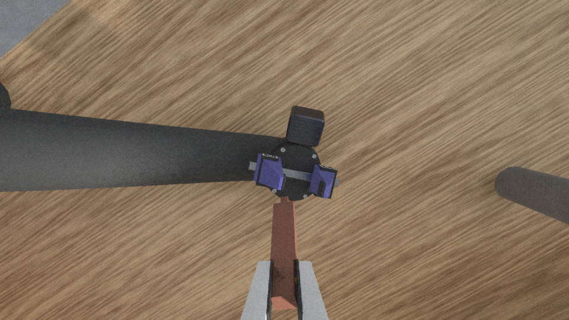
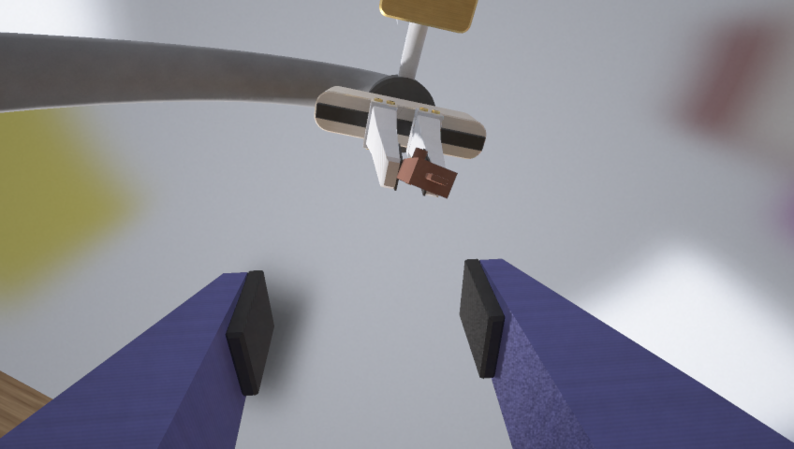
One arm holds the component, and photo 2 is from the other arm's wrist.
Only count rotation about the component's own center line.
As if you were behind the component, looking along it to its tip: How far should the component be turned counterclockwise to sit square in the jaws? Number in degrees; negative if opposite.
-10

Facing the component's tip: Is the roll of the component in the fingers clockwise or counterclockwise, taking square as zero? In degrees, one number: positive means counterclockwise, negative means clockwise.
-10

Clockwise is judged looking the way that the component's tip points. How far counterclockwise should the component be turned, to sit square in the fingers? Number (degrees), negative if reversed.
-10
